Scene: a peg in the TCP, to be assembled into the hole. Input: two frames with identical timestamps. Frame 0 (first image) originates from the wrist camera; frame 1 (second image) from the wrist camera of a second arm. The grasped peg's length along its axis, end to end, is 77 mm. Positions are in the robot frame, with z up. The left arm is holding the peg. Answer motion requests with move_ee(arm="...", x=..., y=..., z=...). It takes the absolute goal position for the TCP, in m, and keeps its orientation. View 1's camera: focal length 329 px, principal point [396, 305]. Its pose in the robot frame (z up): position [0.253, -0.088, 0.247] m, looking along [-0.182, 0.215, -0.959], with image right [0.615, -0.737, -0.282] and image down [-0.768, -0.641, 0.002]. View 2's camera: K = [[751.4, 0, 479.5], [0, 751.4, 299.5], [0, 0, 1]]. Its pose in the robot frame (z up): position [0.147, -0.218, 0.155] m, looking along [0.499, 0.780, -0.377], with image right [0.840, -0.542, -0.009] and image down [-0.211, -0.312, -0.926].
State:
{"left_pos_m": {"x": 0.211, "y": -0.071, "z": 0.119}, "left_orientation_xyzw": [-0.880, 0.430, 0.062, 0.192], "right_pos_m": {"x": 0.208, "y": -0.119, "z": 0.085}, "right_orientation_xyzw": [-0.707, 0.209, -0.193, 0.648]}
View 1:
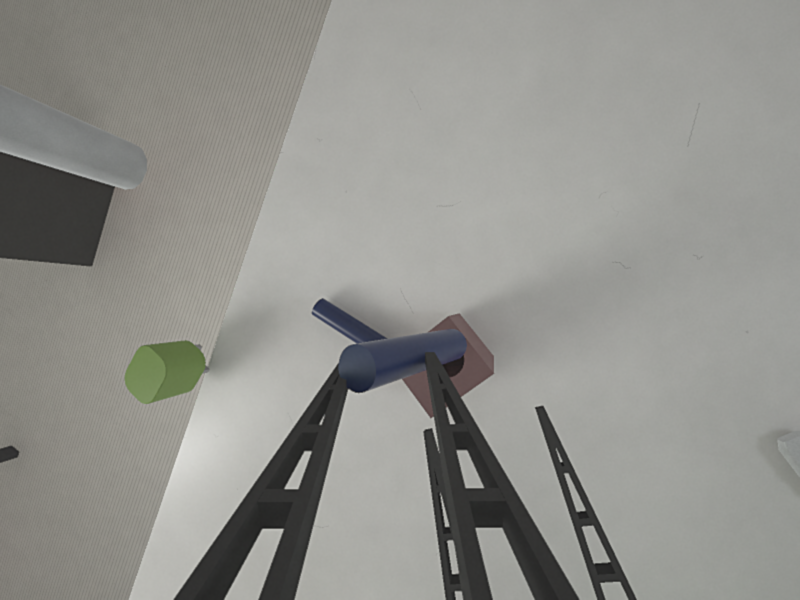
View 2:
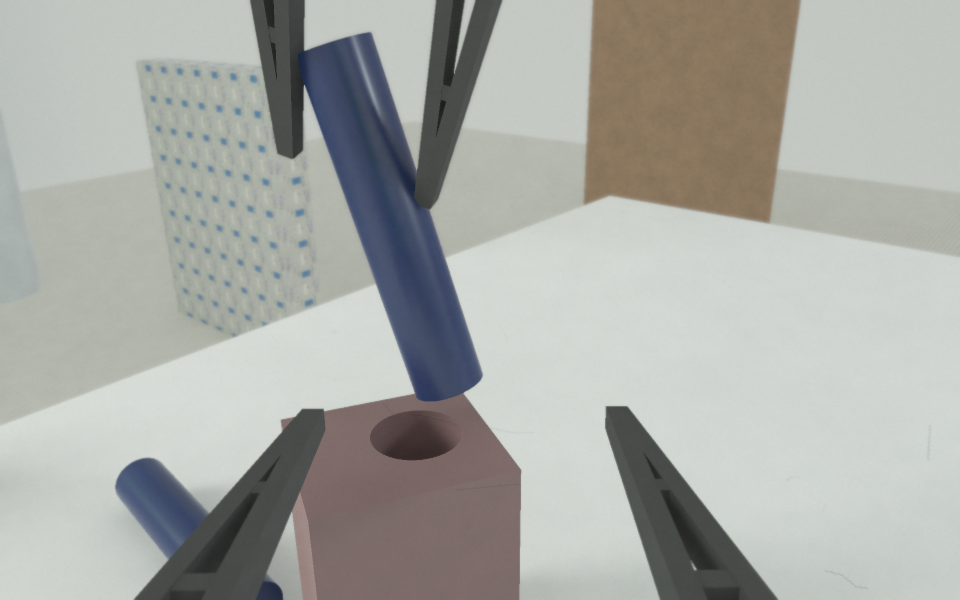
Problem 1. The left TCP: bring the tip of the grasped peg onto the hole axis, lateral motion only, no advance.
move_ee(arm="left", x=0.201, y=-0.074, z=0.119)
